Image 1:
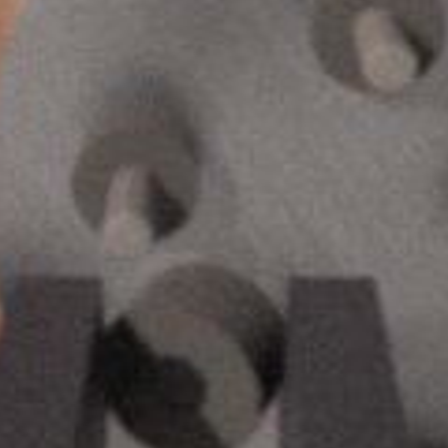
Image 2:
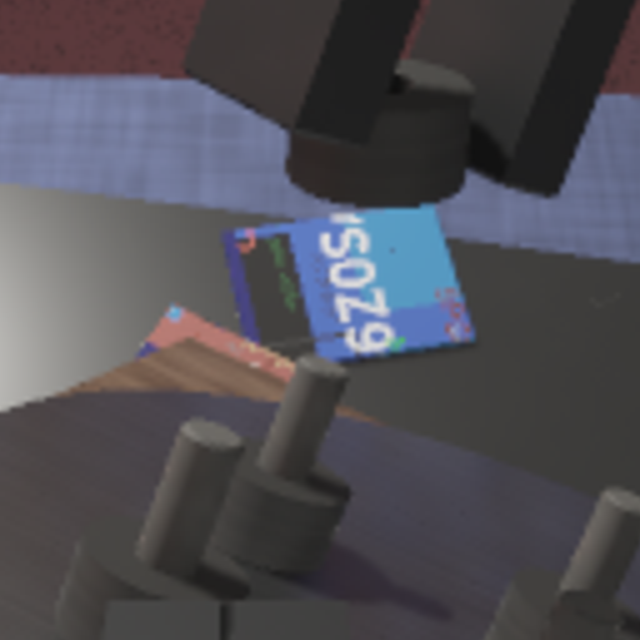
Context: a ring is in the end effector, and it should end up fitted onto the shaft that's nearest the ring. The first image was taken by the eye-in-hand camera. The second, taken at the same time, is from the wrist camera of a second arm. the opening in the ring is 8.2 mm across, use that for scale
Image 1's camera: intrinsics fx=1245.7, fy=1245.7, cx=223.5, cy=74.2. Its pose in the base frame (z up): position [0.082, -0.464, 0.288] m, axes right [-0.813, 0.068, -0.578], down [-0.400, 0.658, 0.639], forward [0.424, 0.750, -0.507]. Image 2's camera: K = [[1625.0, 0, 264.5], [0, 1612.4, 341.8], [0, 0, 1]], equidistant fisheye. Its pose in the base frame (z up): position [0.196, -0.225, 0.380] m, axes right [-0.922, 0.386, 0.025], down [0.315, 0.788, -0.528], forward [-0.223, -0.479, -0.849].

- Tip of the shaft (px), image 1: [127, 239]
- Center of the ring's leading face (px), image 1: [212, 336]
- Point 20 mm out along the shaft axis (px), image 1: [117, 311]
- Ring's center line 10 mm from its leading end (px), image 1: [180, 379]
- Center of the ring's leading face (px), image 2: [375, 176]
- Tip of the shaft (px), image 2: [214, 432]
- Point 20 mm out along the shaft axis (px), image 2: [274, 273]
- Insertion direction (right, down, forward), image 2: [-0.34, 0.90, 0.26]
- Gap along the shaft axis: 33 mm
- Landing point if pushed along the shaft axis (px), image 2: [280, 423]
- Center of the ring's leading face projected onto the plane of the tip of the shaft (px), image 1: [214, 213]
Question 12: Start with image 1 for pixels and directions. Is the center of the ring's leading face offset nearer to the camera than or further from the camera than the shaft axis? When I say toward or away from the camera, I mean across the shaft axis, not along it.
Nearer
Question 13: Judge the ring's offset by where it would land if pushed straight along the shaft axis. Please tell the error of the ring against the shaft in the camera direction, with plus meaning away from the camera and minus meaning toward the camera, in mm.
-5 mm
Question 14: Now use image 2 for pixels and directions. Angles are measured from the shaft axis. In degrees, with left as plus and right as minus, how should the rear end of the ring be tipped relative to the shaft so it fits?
-17°
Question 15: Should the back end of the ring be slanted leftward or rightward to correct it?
It should be slanted rightward.
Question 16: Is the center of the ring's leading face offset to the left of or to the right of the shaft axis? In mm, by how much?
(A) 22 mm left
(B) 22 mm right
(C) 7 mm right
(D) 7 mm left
C
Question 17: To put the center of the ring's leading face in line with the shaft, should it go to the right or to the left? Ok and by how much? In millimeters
Left, 7 mm
